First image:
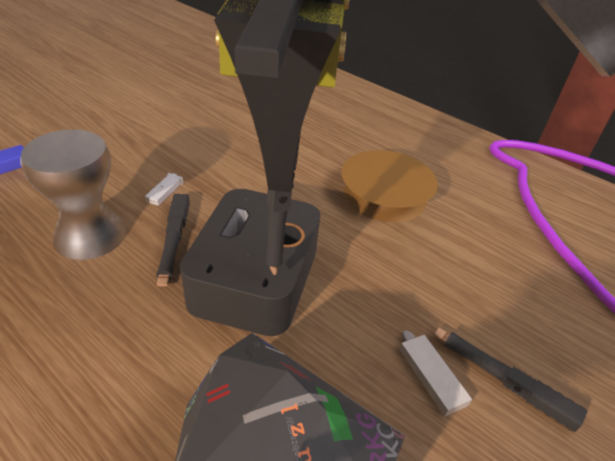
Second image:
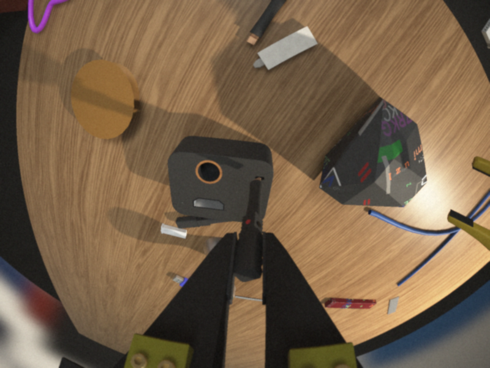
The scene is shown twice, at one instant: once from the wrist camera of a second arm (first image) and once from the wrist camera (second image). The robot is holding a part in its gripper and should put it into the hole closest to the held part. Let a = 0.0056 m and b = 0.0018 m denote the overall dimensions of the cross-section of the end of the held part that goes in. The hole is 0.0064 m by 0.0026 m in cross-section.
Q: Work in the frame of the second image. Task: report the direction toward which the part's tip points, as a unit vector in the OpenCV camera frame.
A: [0.09, -0.56, 0.83]

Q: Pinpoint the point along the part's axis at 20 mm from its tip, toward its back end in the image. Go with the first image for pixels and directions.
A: (275, 238)

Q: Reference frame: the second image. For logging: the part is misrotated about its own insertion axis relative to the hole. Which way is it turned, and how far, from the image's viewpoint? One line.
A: counterclockwise 39 degrees

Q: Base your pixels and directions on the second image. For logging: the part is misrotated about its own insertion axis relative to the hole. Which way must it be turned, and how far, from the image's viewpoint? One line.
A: clockwise 39 degrees

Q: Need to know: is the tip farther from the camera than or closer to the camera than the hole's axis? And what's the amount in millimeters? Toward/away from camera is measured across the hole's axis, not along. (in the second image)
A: 3 mm closer

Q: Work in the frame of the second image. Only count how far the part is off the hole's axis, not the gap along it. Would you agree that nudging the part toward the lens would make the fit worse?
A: Yes

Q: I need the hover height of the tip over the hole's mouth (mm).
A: 7

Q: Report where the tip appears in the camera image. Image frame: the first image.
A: (273, 270)

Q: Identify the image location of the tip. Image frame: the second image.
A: (256, 179)

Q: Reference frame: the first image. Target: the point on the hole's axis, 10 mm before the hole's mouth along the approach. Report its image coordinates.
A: (266, 267)

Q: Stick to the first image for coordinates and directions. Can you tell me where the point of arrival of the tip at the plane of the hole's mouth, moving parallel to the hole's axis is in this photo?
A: (273, 280)

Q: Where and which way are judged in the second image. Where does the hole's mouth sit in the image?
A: (259, 178)

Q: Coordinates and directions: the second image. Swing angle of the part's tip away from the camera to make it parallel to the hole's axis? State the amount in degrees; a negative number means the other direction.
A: -1

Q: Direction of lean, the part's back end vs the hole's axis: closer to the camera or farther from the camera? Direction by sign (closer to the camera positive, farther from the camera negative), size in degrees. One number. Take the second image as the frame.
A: 1

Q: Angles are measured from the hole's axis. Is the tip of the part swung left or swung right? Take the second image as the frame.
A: It's swung right.

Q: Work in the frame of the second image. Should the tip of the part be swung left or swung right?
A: It should be swung left.

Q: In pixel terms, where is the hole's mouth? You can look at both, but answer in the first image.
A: (265, 282)

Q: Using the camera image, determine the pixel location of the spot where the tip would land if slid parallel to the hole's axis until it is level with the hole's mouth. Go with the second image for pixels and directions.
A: (256, 174)

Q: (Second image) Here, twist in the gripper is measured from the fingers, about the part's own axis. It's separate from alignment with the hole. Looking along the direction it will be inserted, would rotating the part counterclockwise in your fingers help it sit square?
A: No

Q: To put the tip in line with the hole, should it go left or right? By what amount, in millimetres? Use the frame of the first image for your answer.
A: 3 mm left

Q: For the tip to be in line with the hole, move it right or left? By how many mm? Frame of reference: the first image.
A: 3 mm left
